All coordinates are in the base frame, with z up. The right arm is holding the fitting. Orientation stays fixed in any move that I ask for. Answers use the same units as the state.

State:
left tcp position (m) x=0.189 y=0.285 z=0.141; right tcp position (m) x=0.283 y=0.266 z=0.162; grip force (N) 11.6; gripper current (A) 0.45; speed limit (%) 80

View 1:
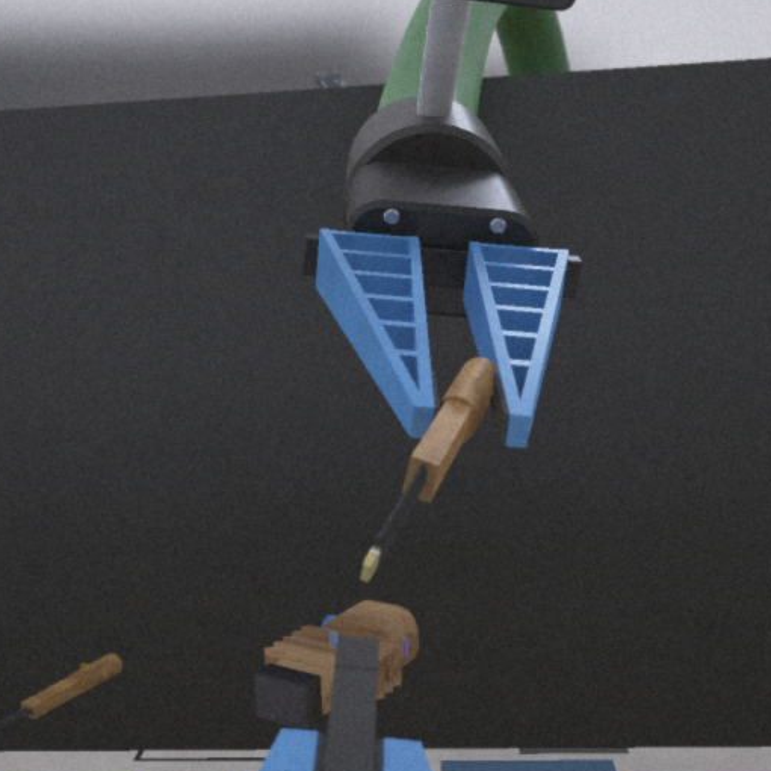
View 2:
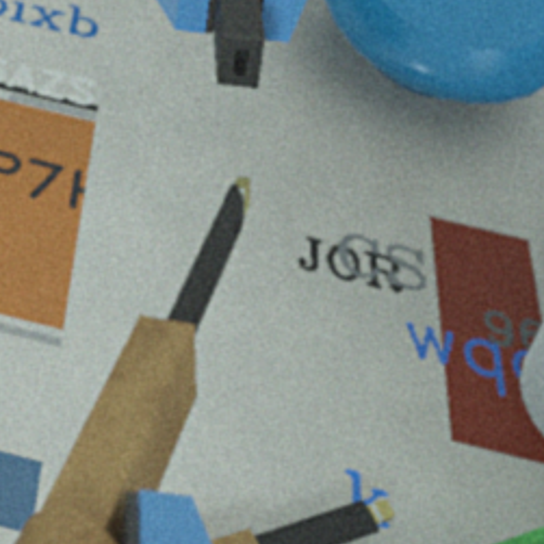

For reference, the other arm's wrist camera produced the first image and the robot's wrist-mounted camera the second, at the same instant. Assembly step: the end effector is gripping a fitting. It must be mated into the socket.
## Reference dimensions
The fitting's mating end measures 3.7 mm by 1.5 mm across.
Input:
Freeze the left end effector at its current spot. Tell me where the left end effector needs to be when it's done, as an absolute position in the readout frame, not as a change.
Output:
x=0.189 y=0.285 z=0.141
